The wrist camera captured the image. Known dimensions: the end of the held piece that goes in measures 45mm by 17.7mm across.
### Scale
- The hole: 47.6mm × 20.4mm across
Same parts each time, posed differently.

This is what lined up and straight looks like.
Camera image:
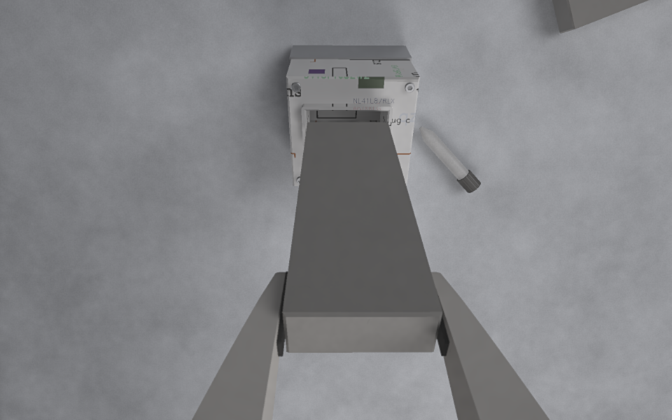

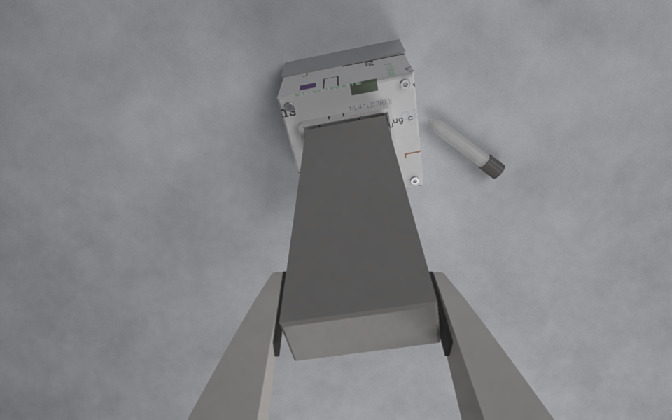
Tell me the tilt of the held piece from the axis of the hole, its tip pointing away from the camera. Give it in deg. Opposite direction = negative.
0.2

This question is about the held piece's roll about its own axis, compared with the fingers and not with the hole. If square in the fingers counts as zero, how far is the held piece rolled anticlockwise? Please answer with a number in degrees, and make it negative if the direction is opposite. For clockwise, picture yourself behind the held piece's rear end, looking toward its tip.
11.4
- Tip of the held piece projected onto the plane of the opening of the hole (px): (347,135)
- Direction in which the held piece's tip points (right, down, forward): [-0.01, -0.56, 0.83]

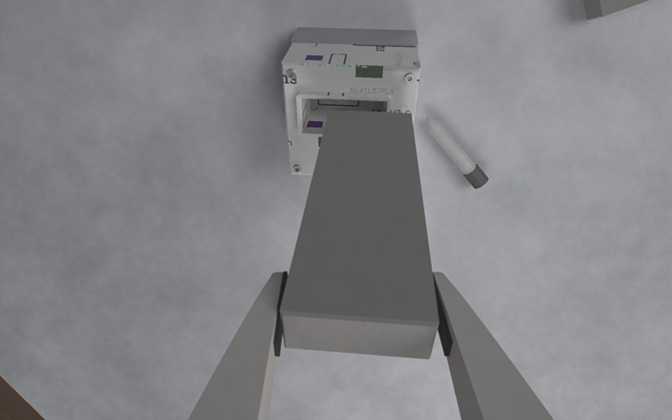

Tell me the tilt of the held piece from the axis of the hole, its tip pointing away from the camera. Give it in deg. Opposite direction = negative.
0.0

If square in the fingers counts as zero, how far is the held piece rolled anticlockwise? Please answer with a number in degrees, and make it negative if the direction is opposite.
0.2
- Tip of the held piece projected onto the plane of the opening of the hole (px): (369,120)
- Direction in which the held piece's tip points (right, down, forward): [0.09, -0.61, 0.79]

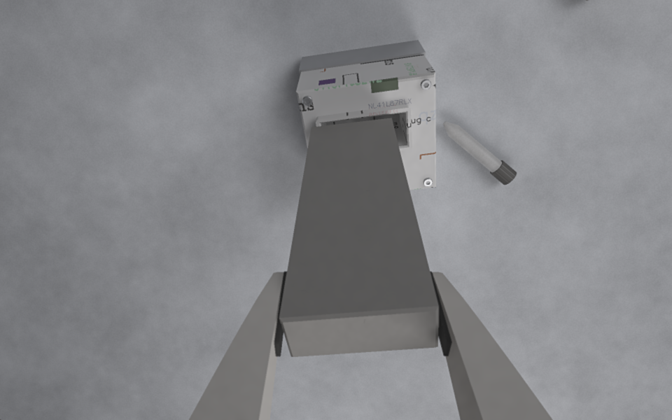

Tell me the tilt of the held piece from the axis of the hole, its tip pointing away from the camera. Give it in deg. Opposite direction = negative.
0.1

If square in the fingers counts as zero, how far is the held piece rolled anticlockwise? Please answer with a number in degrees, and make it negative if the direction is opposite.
7.8
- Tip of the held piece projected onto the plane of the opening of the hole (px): (352,136)
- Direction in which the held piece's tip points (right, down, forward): [0.02, -0.56, 0.83]

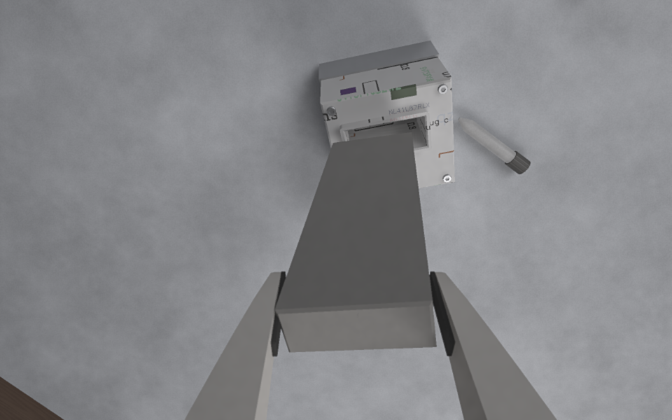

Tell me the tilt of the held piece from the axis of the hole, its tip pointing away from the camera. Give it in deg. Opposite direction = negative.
8.9

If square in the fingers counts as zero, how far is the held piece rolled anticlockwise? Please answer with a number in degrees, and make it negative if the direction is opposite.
10.8
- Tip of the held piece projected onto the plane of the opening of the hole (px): (371,140)
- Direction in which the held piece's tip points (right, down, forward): [0.12, -0.49, 0.86]

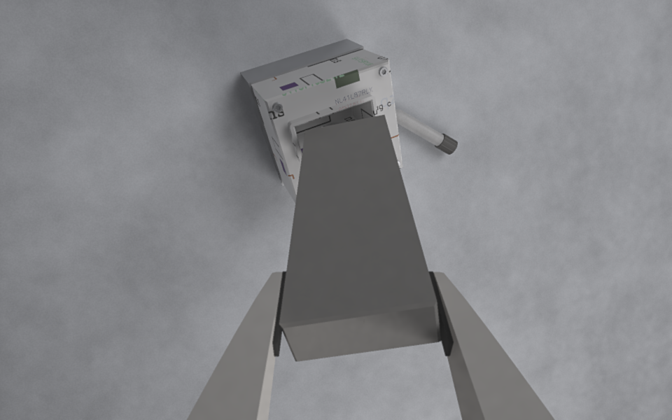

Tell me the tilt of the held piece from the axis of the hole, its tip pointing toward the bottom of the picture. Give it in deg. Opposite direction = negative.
-4.1

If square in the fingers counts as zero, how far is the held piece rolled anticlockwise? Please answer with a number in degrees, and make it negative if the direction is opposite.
12.3
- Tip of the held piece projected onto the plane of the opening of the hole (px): (341,131)
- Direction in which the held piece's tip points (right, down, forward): [-0.01, -0.56, 0.83]

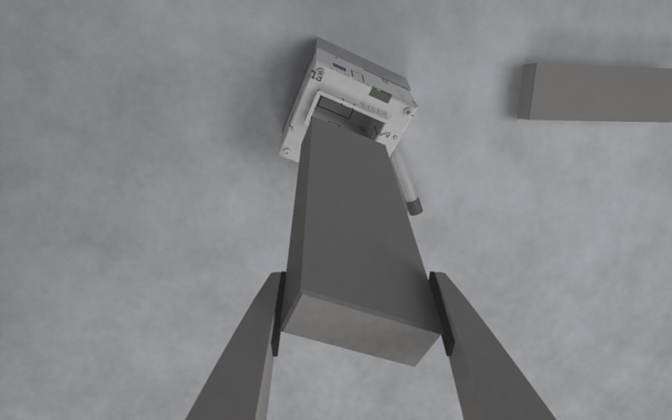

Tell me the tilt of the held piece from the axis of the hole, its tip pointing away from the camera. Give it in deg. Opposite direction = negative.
0.8

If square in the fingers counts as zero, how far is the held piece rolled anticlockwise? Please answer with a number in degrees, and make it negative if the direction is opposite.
-22.7
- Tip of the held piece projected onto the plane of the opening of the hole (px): (341,114)
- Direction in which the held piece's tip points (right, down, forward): [-0.02, -0.53, 0.85]
